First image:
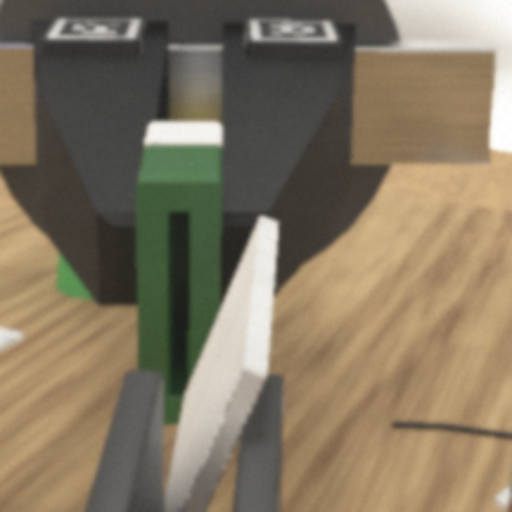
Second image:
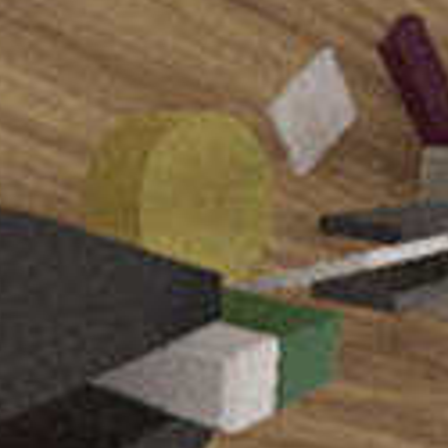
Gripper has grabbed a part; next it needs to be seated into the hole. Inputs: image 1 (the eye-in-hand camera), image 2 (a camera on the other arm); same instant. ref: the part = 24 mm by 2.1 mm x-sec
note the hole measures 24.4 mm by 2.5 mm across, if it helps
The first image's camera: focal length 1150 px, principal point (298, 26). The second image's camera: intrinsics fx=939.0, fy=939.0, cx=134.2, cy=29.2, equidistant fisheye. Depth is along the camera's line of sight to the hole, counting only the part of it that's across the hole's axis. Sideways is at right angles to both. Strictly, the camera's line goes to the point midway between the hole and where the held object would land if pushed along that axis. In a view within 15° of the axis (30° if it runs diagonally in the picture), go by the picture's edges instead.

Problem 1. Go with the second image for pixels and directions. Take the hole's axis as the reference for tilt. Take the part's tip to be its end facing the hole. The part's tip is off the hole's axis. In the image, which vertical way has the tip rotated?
Up
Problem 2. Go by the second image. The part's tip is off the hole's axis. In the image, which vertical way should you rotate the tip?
Down
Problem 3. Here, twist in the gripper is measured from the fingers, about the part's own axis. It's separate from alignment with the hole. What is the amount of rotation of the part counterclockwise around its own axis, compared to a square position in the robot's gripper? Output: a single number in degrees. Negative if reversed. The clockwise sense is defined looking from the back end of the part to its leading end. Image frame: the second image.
-21
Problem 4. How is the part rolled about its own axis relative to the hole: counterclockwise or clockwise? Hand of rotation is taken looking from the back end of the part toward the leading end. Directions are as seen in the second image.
Clockwise
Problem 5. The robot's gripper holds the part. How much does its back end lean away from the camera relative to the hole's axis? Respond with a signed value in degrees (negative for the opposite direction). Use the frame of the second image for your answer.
3
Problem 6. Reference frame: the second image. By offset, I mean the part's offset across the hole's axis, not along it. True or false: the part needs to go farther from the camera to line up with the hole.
True
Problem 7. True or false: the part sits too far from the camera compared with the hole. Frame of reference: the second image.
False
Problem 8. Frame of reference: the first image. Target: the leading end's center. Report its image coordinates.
(230, 308)
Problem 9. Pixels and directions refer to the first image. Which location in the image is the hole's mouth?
(178, 306)
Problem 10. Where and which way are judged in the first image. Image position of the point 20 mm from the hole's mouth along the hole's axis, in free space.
(171, 395)
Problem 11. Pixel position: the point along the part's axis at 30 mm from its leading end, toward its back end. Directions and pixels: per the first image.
(207, 471)
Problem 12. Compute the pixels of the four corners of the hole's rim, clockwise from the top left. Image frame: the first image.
(168, 212), (189, 212), (188, 396), (168, 397)
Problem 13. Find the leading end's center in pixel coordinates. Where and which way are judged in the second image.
(296, 276)
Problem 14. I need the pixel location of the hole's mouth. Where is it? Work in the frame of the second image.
(240, 324)
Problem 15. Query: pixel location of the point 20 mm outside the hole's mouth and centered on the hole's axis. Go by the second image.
(313, 297)
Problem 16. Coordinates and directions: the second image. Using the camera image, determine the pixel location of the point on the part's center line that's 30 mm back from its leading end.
(384, 257)
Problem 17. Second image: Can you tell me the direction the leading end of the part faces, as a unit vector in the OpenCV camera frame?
[-0.65, -0.11, -0.75]
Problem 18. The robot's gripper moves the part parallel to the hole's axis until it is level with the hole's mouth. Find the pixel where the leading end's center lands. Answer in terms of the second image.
(265, 287)
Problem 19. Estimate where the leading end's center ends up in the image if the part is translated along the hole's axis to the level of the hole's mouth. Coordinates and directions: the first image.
(230, 277)
